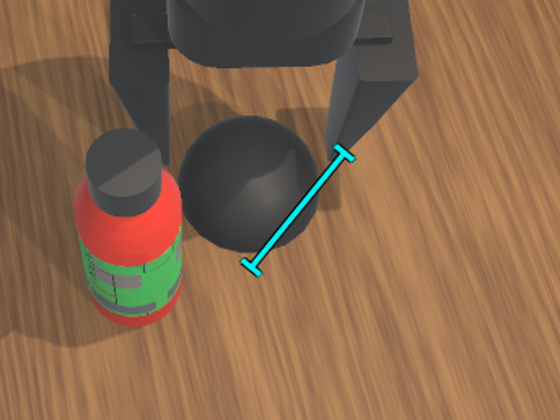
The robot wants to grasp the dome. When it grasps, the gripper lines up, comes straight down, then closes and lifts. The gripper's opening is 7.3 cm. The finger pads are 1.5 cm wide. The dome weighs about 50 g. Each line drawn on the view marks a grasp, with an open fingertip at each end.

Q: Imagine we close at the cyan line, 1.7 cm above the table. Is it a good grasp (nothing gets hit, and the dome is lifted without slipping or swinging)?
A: No
